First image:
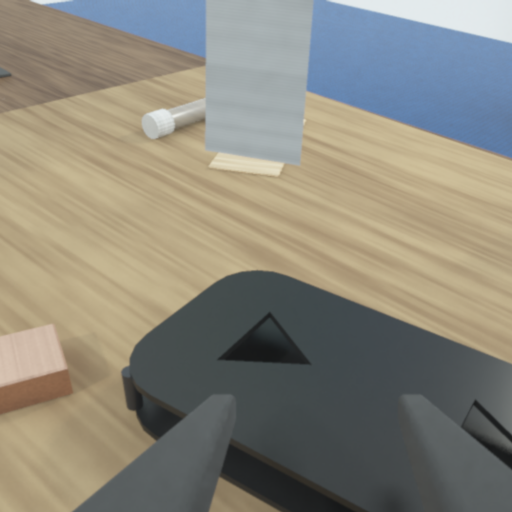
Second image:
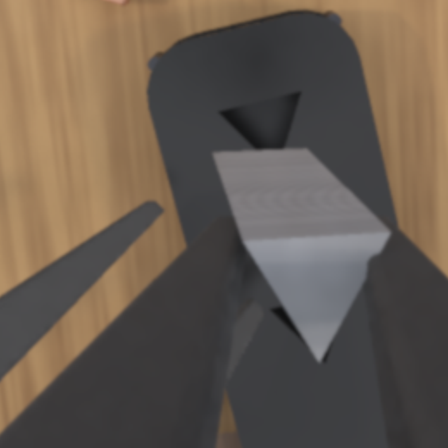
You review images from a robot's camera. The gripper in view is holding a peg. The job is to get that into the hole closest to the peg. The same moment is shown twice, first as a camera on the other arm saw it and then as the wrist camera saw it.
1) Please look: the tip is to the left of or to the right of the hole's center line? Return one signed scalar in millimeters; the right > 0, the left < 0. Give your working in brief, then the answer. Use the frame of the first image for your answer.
Tip at [260, 150], hole at [266, 344]
Gap along the axis ≈ 64.2 mm
Pushed straight in, it lands at [258, 346]
Its miss has a component of 8.3 px to the left
Scale that way ≈ 3.25 px/mm
Offset = 8.3 / 3.25 = 2.6 mm
So: -2.6
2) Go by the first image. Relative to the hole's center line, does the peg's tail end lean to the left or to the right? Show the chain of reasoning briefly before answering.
Tip at [260, 150]
30 mm back along its center line: [267, 19]
If it were straight, that would be at [262, 22]
The difference has a component of 4.7 px to the right
At about 4.53 px/mm, that's 4.7 / 4.53 = 1.0 mm
Its tail end leans asin(1.0 / 30) = 2° that way, so its tip points to the left
So: right
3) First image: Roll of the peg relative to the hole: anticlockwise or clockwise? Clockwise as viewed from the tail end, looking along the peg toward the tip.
clockwise
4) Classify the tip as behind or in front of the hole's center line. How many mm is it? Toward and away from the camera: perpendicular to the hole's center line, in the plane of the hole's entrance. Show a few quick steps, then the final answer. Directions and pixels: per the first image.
The first image: tip at [260, 150], hole at [266, 344]
The second image: tip at [260, 177], hole at [265, 125]
Let g be the gap along the axis, d the offset away from the first image's camera, and s the offset to the right in the first image
s ≈ -2.5 mm
In the first image it looks 47.6 mm out along the axis: 0.75 g + 0.66 d + 0.01 s = 47.6
In the second image it looks 12.9 mm out along the axis: 0.22 g - 0.66 d + 0.72 s = 12.9
Solving: g = 64.3 mm, d = -0.9 mm
So: 0.9 mm in front
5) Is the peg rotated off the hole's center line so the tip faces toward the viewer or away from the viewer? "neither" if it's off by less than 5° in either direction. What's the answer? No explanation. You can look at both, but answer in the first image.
toward
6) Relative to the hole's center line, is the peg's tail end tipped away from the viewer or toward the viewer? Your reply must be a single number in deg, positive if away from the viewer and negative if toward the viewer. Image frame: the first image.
+7
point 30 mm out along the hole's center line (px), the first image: [268, 263]
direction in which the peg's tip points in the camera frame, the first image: [-0.09, 0.88, 0.47]
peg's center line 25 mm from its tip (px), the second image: [274, 201]
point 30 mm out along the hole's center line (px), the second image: [267, 147]
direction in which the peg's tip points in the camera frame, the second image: [-0.17, -0.08, 0.98]
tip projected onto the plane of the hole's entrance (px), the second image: [257, 122]
